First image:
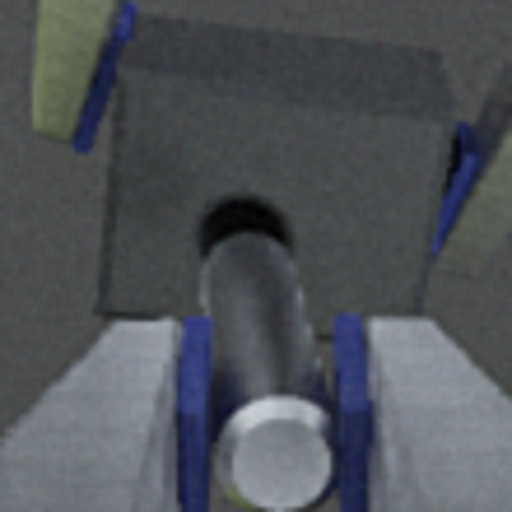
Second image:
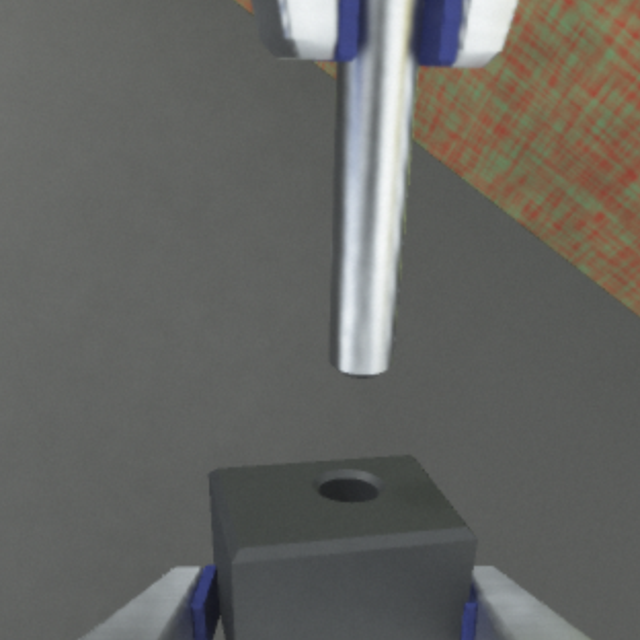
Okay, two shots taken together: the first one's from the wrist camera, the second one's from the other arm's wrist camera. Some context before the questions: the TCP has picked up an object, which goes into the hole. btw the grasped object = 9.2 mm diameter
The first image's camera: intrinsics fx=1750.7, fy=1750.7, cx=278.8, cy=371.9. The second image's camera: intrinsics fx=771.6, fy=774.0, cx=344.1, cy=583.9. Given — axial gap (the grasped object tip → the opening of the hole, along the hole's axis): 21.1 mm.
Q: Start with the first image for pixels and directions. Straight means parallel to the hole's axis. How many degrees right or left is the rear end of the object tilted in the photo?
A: 2.8° right.
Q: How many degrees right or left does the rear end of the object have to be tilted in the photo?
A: 2.8° left.
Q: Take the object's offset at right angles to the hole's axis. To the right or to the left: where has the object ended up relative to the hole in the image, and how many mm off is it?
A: To the right, 0.8 mm
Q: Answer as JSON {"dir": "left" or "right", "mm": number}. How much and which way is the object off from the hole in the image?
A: {"dir": "right", "mm": 0.8}
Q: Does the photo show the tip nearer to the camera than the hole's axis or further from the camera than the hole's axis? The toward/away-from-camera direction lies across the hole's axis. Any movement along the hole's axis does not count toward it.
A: nearer
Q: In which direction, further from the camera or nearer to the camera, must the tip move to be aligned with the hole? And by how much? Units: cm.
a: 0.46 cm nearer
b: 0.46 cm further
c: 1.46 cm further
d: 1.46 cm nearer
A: b
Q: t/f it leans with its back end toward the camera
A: true
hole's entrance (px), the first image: [241, 244]
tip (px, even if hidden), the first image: [248, 276]
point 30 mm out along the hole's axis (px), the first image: [236, 355]
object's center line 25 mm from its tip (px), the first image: [260, 348]
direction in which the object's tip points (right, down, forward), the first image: [-0.06, -0.30, 0.95]
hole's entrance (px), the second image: [348, 485]
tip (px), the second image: [360, 367]
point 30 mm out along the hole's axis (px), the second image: [358, 293]
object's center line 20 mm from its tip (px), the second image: [369, 218]
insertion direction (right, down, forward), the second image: [-0.04, 0.83, 0.55]
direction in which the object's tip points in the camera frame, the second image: [-0.04, 0.74, 0.67]
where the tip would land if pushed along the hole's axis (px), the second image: [353, 498]
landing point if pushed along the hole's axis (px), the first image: [250, 205]
